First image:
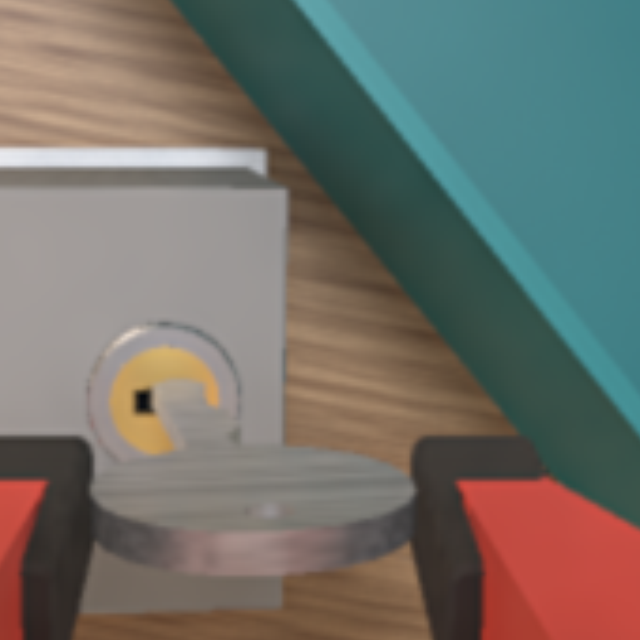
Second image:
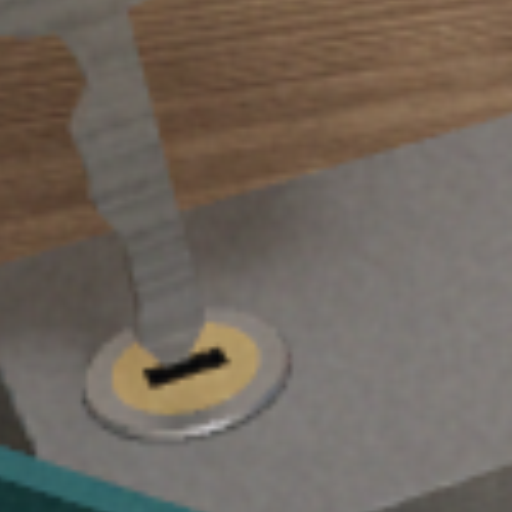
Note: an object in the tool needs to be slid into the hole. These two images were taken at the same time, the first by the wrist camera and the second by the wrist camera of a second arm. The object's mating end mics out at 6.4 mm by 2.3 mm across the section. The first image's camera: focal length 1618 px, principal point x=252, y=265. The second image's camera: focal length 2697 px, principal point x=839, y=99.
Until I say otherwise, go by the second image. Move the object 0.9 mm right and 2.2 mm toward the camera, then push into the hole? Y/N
No. That move goes the wrong way. Tilt the object's back end 3.1° right, pivoting on its tip. Move the object 0.9 mm right and 2.2 mm away from the camera. Then slide it straight in.
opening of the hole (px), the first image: x=164, y=401
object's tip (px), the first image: x=177, y=389
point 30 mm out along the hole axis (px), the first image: x=187, y=467
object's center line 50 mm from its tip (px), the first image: x=259, y=515
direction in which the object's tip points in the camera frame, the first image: [-0.18, -0.13, 0.98]
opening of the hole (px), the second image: x=185, y=367
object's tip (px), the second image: x=172, y=355
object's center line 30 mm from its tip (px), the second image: x=92, y=53
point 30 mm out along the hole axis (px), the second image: x=128, y=67
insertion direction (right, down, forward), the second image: [0.02, 0.84, 0.54]
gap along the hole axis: 3.1 mm
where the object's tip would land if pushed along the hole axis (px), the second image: x=178, y=385
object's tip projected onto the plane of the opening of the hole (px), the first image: x=175, y=383
